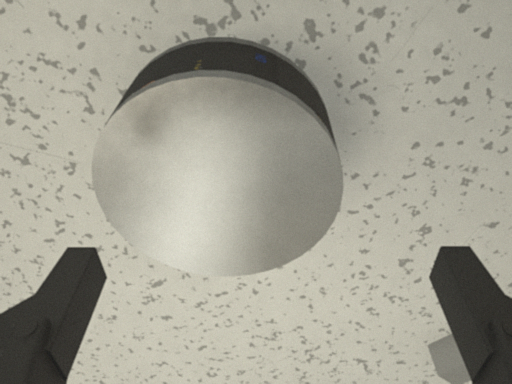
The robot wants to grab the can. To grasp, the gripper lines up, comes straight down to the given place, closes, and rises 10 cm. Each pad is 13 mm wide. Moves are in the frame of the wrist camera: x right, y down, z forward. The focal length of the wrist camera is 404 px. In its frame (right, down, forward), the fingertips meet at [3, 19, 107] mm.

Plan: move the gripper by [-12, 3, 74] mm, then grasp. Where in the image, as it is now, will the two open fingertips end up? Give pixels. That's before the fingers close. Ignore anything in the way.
[137, 241] and [333, 241]

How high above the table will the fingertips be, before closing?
15 mm

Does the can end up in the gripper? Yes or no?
No

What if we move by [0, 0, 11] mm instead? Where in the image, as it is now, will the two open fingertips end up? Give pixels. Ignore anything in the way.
[115, 256] and [417, 256]

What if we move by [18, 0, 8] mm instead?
[177, 257] and [486, 257]
